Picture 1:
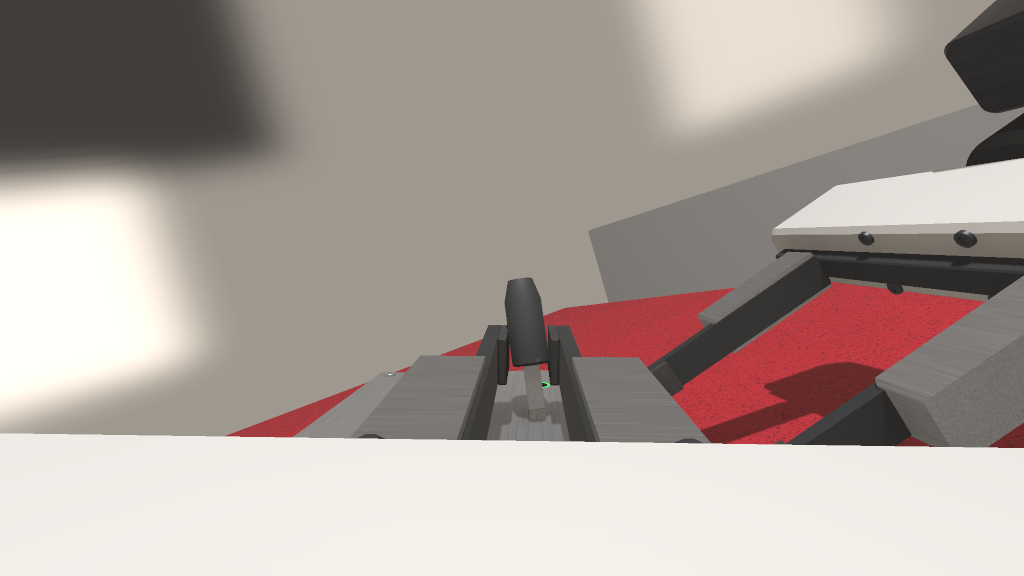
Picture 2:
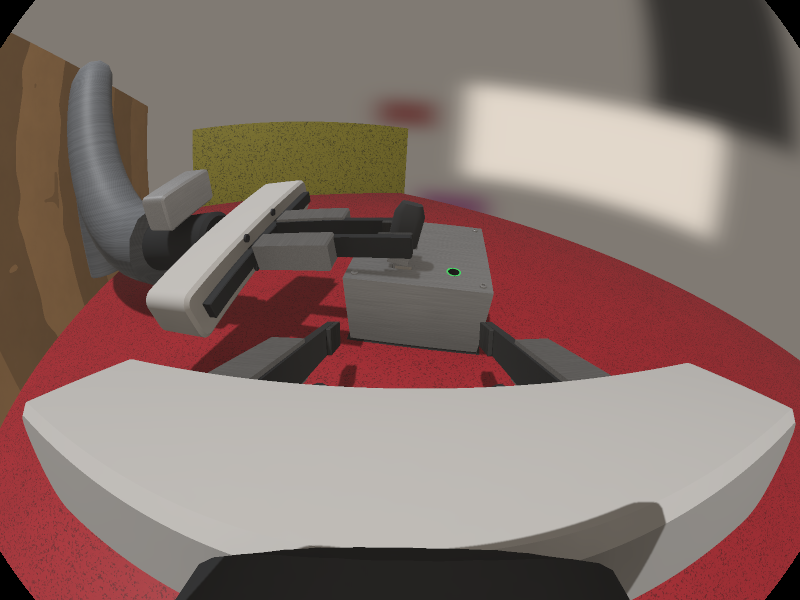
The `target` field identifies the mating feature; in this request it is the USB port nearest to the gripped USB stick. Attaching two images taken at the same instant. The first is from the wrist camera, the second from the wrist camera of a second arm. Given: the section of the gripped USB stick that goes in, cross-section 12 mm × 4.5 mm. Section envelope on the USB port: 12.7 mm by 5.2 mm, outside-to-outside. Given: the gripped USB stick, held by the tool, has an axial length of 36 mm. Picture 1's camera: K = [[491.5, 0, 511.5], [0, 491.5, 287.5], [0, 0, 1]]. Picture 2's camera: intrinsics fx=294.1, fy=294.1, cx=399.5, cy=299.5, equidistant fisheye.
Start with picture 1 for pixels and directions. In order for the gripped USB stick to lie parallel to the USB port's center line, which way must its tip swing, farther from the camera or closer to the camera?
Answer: farther
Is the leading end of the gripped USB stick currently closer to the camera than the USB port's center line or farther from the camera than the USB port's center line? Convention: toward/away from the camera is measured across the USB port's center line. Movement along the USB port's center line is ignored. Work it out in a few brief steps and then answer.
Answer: Picture 1: tip at (537, 407), USB port at (536, 412)
Picture 2: tip at (397, 262), USB port at (403, 266)
Let g be the gap along the axis, d the offset away from picture 1's camera, and s the offset to the right in picture 1
s ≈ 0.1 mm
In picture 1 it looks 1.3 mm out along the axis: 0.95 g + 0.31 d = 1.3
In picture 2 it looks -3.3 mm across the axis (right is positive): 0.99 d - 0.1 s = -3.3
Solving: g = 2.5 mm, d = -3.3 mm
So: closer
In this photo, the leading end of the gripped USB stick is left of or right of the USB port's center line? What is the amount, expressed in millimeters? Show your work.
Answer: Tip at (537, 407), USB port at (536, 412)
Gap along the axis ≈ 2.5 mm
Pushed straight in, it lands at (537, 415)
Its miss has a component of 0.3 px right
Scale that way ≈ 3.51 px/mm
Offset = 0.3 / 3.51 = 0.1 mm
So: 0.1 mm right
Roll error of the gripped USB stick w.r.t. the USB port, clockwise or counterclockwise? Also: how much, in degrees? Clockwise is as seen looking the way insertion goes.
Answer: 1° counterclockwise
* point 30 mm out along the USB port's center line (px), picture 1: (534, 308)
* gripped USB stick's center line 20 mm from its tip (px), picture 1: (527, 336)
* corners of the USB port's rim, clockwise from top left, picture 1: (528, 405), (545, 405), (546, 419), (527, 419)
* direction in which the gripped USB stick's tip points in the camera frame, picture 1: [0.13, 0.98, -0.13]
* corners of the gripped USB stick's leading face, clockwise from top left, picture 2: (387, 258), (407, 263), (407, 267), (386, 261)
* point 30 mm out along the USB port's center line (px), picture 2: (404, 219)
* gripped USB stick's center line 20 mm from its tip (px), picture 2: (405, 231)
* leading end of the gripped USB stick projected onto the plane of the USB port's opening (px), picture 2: (397, 266)
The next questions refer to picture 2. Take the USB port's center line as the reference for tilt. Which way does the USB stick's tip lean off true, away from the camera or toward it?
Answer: Toward
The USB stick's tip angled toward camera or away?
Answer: toward
